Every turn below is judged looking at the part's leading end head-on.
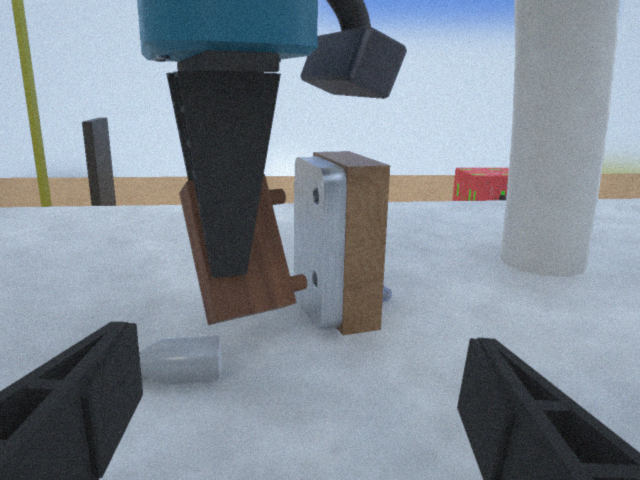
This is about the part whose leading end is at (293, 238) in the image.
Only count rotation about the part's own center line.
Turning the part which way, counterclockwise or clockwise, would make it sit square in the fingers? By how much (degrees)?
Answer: counterclockwise, 29.9 degrees
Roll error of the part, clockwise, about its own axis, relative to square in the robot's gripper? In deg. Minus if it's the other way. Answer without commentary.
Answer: 29.9
